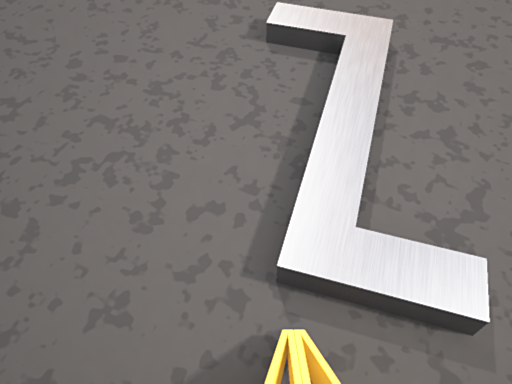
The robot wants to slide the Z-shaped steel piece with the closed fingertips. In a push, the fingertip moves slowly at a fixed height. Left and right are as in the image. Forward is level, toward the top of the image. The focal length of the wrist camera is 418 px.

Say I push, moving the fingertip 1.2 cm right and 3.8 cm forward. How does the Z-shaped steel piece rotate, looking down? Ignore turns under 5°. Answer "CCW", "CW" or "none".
none
